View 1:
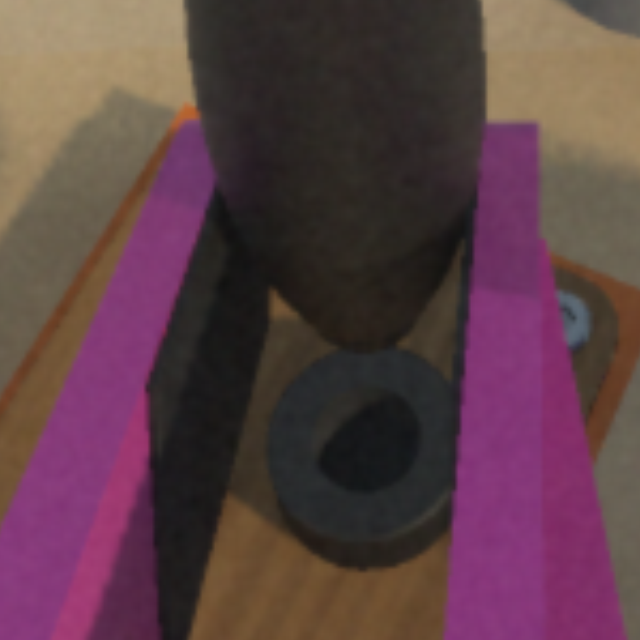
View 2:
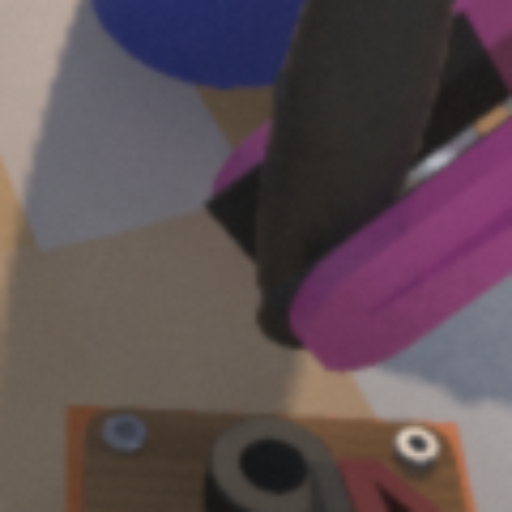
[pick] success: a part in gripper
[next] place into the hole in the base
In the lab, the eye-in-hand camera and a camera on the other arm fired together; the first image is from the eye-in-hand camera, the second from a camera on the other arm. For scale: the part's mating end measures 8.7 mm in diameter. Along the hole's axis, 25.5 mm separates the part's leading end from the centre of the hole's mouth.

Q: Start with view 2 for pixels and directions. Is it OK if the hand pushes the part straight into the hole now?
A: No. Swing the part's back end 2.6 degrees to the left and 3.9 degrees toward the viewer, pivoting on its tip. Move the part 2 mm to the right. Then push it straight in.
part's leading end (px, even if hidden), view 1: (365, 297)
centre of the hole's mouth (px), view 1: (366, 438)
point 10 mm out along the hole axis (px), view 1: (359, 392)
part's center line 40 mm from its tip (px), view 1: (338, 50)
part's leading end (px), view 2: (290, 325)
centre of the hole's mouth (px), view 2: (273, 465)
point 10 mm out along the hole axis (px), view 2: (285, 414)
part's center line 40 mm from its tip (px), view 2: (364, 60)
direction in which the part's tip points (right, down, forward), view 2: [-0.13, 0.81, 0.57]
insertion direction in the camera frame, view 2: [-0.07, 0.78, 0.62]
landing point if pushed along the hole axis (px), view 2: (261, 460)
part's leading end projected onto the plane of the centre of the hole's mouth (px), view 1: (383, 425)
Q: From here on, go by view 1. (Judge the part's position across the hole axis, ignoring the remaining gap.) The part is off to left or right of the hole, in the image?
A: Right
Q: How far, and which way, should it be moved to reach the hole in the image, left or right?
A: 2 mm left
